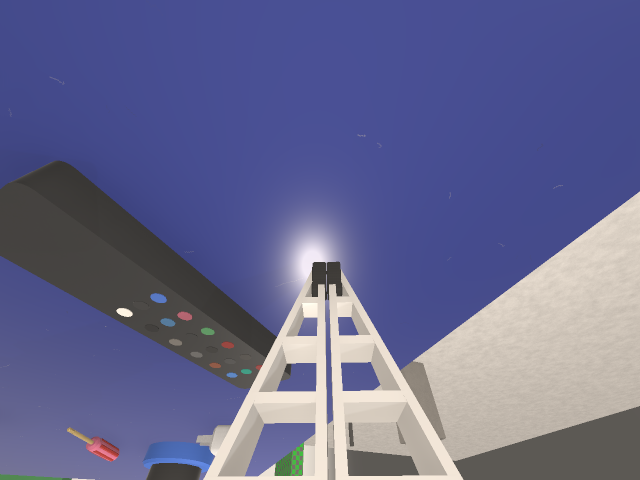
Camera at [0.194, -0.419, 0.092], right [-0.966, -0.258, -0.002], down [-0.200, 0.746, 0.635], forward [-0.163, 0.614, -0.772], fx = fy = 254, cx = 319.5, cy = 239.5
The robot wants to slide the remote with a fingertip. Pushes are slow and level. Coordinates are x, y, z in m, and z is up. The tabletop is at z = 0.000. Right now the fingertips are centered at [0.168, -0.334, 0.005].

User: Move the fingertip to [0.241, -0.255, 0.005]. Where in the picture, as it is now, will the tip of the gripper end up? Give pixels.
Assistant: [180, 332]

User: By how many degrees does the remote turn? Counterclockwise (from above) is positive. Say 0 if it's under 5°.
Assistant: -34

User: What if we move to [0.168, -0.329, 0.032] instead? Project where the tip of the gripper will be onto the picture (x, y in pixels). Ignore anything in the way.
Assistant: [324, 322]
